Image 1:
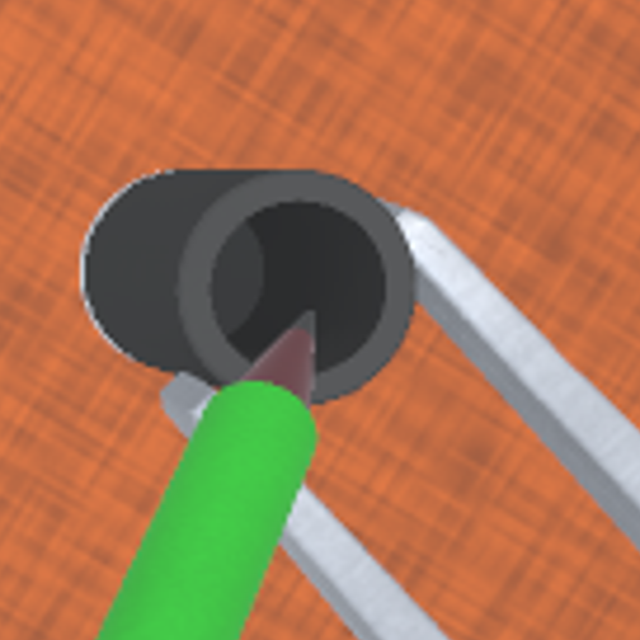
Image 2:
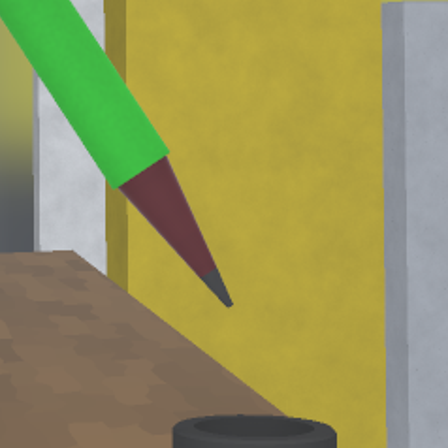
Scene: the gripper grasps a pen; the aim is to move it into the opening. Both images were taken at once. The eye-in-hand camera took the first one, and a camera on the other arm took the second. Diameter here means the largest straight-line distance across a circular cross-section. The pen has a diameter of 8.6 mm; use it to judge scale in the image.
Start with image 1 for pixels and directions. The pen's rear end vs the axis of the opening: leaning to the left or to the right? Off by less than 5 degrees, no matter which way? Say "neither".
Left
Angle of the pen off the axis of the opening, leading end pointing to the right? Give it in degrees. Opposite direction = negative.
23
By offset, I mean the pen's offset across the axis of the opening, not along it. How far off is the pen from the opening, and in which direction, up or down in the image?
1.6 mm down
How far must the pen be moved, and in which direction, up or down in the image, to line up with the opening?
1.6 mm up
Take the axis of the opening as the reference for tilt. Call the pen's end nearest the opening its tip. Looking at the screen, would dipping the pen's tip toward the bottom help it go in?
Yes
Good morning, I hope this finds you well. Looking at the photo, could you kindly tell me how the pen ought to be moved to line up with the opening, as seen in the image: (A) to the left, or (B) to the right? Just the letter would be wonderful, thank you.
B
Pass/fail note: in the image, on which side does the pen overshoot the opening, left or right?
Left
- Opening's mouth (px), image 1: (298, 288)
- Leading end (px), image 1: (310, 314)
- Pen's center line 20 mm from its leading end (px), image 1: (257, 433)
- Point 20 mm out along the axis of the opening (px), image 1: (359, 297)
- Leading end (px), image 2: (230, 306)
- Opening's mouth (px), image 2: (253, 426)
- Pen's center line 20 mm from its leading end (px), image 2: (141, 170)
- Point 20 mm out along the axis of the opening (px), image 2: (253, 259)
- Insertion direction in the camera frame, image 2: [-0.01, 0.99, -0.14]
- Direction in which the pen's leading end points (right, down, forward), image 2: [0.55, 0.83, -0.10]
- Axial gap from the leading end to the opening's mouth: 14.3 mm
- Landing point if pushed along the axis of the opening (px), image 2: (230, 425)
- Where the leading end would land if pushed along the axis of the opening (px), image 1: (268, 307)
